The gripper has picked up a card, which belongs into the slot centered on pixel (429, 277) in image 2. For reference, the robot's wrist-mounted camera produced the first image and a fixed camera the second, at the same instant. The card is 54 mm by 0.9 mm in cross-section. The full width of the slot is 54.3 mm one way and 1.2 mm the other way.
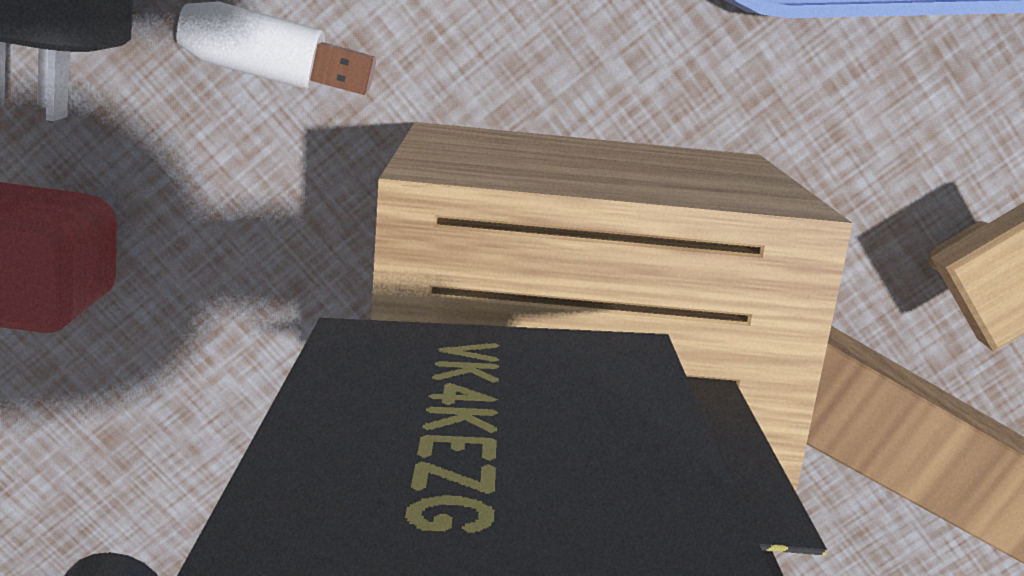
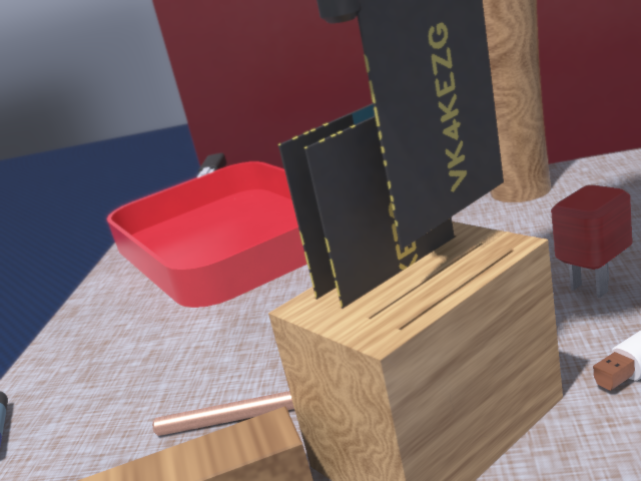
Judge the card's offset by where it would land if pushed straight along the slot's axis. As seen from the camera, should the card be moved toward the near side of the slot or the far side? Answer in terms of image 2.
near
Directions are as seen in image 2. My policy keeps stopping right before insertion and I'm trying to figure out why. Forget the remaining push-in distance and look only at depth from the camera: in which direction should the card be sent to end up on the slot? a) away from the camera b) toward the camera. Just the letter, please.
b
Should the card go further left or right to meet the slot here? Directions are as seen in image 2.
left
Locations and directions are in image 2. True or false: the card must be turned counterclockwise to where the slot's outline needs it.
False
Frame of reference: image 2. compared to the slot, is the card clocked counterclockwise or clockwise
counterclockwise
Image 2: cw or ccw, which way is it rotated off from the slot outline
ccw
